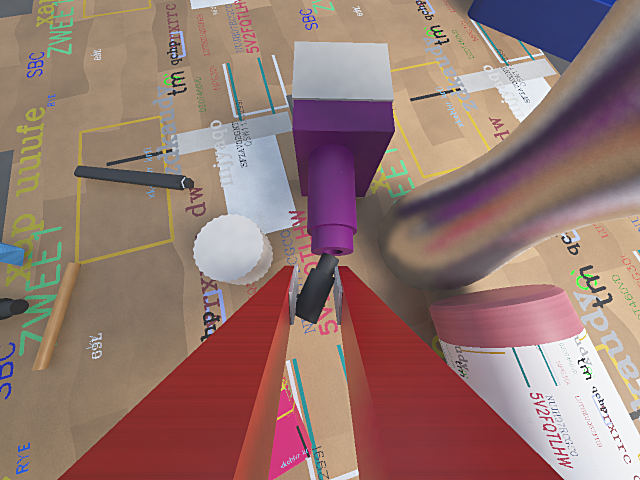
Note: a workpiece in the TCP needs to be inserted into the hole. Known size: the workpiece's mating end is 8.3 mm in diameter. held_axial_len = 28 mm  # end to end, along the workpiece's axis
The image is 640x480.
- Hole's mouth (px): (332, 252)
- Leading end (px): (330, 256)
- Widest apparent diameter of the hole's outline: 21 px
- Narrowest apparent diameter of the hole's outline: 5 px
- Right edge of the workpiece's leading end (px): (339, 260)
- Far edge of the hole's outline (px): (332, 254)
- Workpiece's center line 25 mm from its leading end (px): (307, 310)
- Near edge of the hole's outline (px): (332, 249)
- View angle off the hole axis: 77.3 degrees
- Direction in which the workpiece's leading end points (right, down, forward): [0.41, -0.88, 0.24]
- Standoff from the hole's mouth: 2 mm
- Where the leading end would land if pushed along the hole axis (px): (330, 252)
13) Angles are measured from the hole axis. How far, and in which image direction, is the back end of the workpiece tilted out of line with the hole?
24.0° to the left
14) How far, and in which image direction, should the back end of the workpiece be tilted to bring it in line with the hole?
24.0° to the right
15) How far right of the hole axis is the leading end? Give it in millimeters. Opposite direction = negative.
-1
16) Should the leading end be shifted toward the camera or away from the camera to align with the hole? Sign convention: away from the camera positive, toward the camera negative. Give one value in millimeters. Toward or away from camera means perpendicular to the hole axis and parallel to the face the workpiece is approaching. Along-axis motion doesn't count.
-1
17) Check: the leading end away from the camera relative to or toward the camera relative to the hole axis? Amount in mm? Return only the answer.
Away, 1 mm
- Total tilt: 24.0 degrees
